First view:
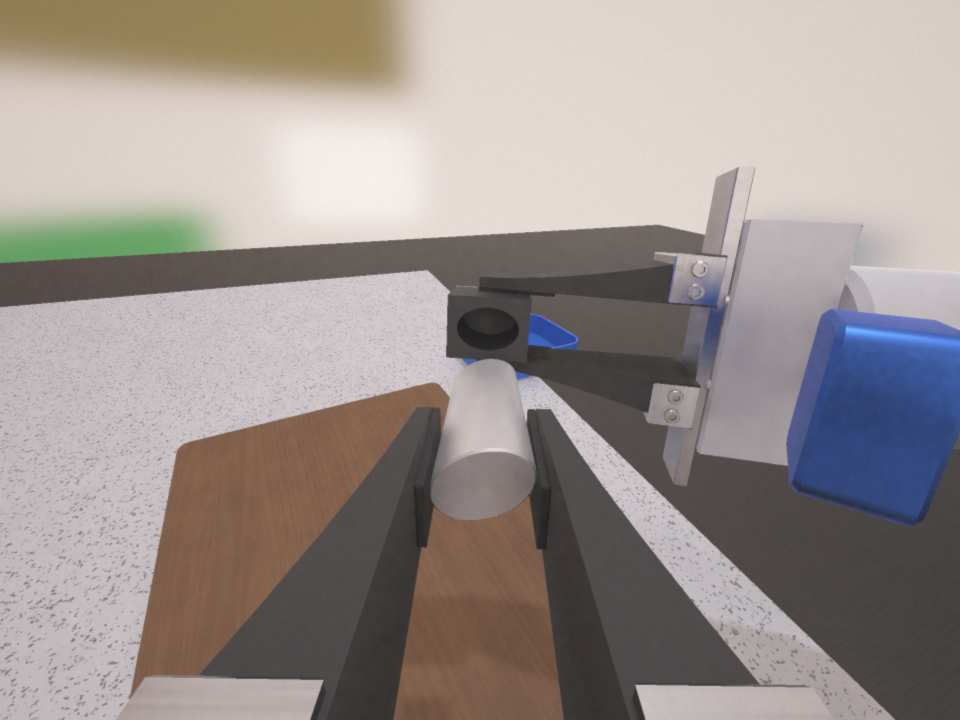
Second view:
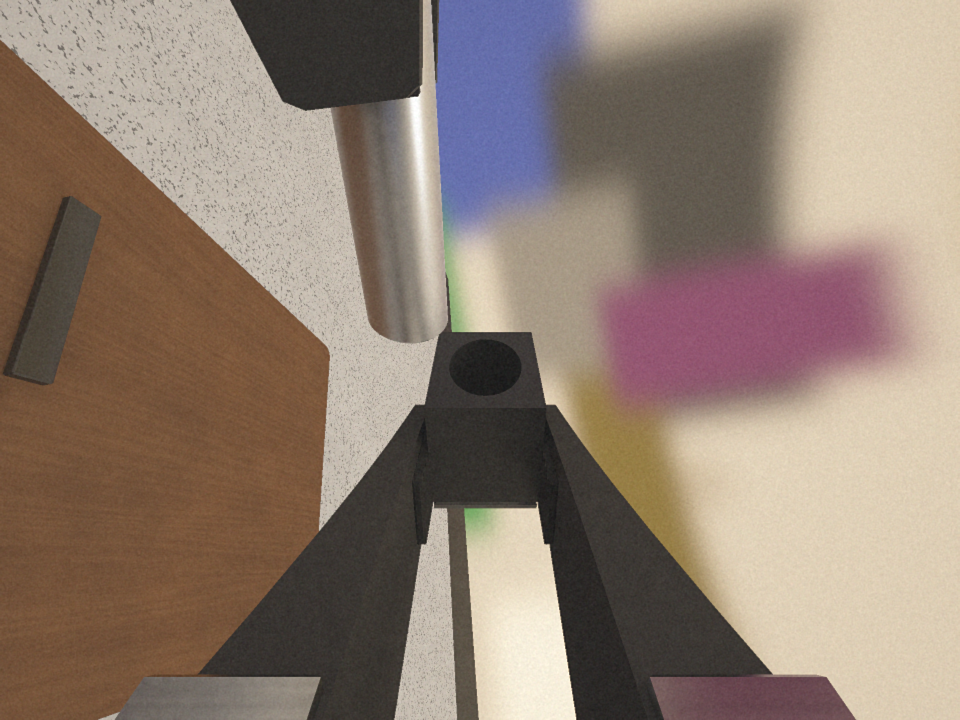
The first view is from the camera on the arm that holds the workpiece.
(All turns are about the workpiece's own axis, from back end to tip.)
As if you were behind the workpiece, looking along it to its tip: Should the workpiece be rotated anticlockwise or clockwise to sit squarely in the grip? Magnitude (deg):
20.7° clockwise
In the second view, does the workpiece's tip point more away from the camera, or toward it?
away
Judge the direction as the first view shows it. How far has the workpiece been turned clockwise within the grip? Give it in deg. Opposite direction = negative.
-20.7
